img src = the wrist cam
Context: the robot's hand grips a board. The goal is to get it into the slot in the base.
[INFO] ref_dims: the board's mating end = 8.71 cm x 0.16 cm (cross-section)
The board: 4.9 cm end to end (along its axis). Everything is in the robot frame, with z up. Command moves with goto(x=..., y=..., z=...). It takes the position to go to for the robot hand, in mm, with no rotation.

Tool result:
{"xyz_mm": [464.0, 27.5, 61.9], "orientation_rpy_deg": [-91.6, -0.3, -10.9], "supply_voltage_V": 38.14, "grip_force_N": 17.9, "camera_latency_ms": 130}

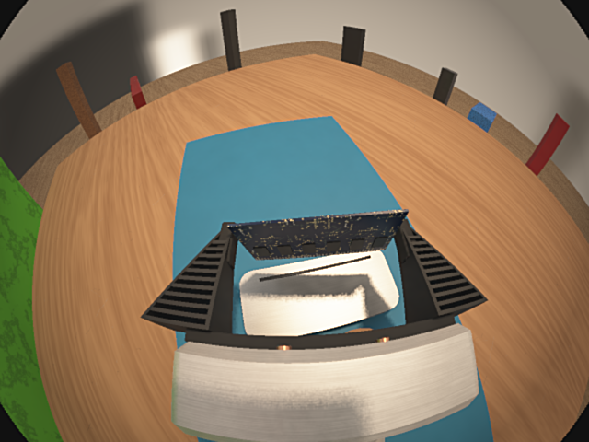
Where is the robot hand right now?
[464.0, 27.5, 61.9]
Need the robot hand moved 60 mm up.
goto(x=464.0, y=27.5, z=121.9)
